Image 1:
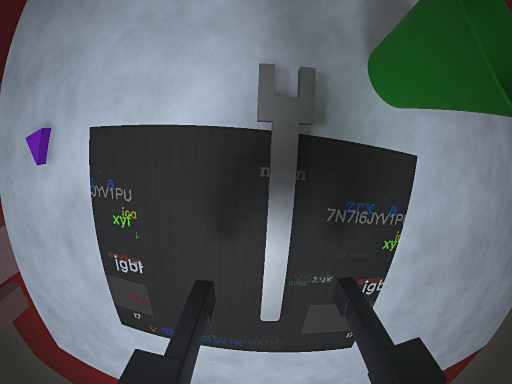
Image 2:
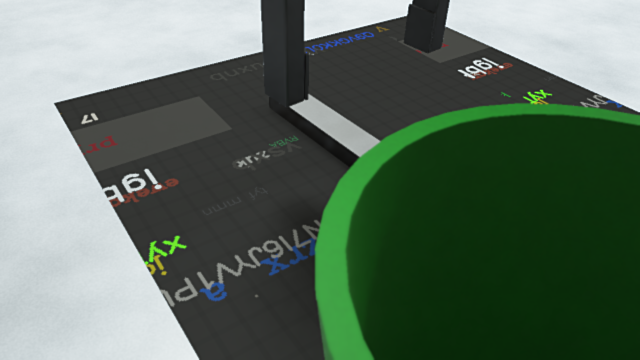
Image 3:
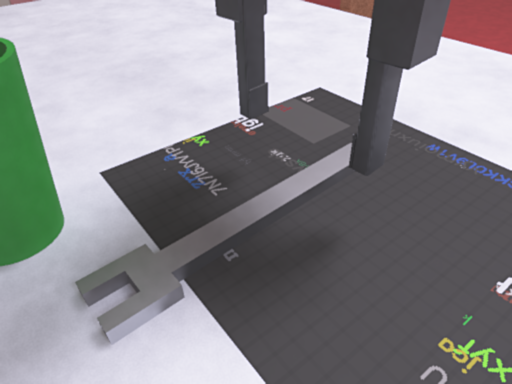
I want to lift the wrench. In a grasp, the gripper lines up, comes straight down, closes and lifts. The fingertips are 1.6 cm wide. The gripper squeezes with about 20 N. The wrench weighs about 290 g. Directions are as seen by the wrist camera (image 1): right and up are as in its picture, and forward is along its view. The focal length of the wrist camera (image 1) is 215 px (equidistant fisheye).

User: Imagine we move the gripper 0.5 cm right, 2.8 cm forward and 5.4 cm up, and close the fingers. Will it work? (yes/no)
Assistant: yes
